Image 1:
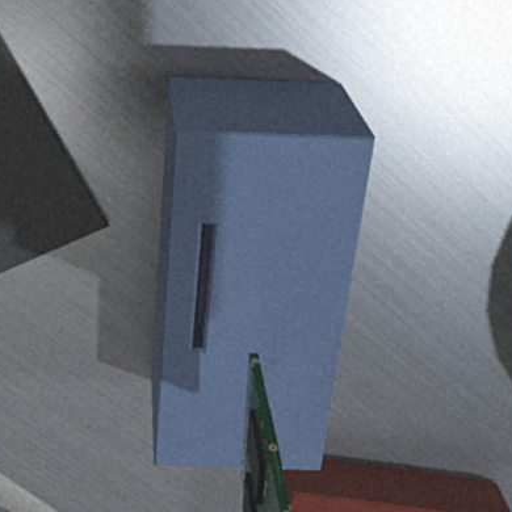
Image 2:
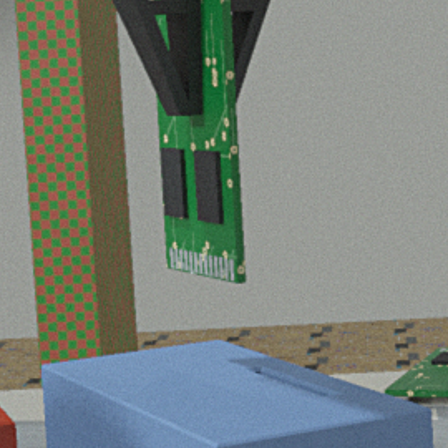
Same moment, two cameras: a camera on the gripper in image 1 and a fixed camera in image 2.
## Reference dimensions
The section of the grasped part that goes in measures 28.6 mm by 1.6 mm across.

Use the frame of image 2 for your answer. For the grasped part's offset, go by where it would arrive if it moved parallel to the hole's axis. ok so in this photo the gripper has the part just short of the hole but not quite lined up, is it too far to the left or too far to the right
too far to the left
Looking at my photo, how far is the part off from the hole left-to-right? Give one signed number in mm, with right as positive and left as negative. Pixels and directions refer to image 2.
-13.8 mm
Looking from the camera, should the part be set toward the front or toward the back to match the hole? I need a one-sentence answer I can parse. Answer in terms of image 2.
It should be set toward the front.
